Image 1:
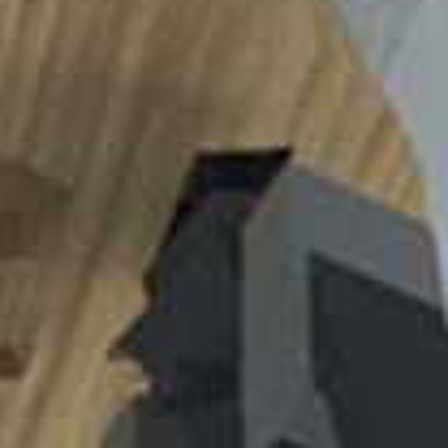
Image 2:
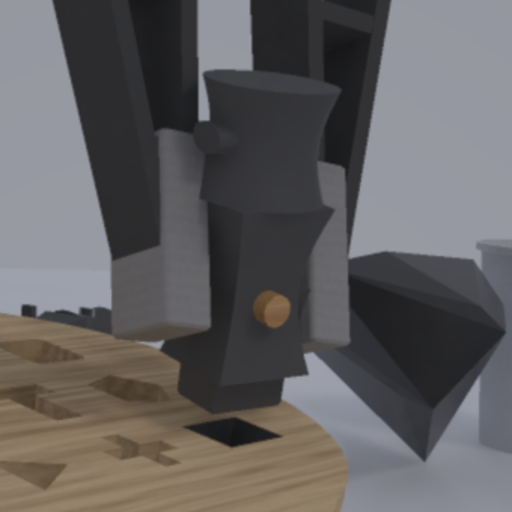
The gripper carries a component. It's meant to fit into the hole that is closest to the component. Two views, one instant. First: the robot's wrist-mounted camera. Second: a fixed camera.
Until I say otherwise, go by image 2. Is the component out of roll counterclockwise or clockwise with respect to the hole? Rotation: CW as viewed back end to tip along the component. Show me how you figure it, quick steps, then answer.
Across its tip, its midline runs from (195, 404) to (260, 395)
Matched to the hole, that would run from (202, 407) to (253, 392)
So it's rolled about 15° clockwise
=> clockwise
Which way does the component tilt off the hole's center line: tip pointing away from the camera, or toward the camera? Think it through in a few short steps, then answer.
If it were straight, the component would be seen about 75° from end-on
It's seen about 70° from end-on
Its back end leans 75 - 70 = 5° toward the camera, so its tip points away from the camera
=> away
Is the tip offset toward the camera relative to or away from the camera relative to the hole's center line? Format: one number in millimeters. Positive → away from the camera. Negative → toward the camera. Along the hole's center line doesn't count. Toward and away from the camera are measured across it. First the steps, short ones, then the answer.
Image 2: tip at (228, 399), hole at (233, 431)
Image 1: tip at (218, 236), hole at (225, 201)
Let g be the gap along the axis, d the offset away from image 2's camera, and s the offset to the right in image 2
s ≈ -1.8 mm
In image 2 it looks 5.0 mm out along the axis: 0.96 g + 0.29 d = 5.0
In image 1 it looks 2.8 mm out along the axis: 0.81 g - 0.59 d - 0.03 s = 2.8
Solving: g = 4.7 mm, d = 1.8 mm
=> 1.8
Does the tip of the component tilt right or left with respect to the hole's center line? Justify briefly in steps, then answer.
Tip at (228, 399)
50 mm back along its center line: (270, 91)
If it were straight, that would be at (289, 91)
The difference has a component of 17.8 px left
At about 6.55 px/mm, that's 17.8 / 6.55 = 2.7 mm
Its back end leans asin(2.7 / 50) = 3° that way, so its tip points right
=> right
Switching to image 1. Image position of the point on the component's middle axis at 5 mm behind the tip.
(234, 279)
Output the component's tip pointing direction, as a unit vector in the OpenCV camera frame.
[-0.31, -0.85, 0.44]
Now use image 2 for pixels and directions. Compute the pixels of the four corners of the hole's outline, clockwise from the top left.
(181, 426), (235, 416), (284, 436), (231, 448)
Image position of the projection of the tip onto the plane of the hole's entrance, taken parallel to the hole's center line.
(223, 426)
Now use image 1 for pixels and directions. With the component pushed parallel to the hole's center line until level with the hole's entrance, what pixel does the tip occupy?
(202, 199)
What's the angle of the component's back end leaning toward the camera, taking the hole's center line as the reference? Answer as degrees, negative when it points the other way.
-5
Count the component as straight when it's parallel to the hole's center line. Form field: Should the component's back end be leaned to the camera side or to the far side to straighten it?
The back end should be leaned 5° to the camera side.
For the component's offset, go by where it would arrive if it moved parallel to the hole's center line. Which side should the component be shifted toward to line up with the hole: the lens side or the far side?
the far side
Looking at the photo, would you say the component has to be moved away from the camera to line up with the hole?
Yes
